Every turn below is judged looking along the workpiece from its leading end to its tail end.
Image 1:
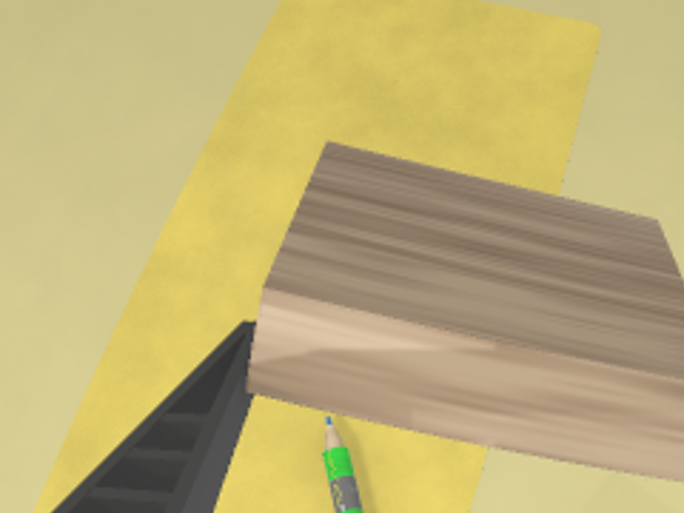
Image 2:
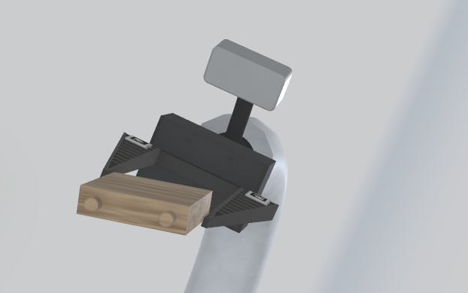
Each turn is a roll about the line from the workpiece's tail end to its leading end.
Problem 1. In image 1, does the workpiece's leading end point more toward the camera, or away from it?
away

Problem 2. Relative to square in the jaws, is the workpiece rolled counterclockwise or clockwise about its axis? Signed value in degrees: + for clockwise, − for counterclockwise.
-15
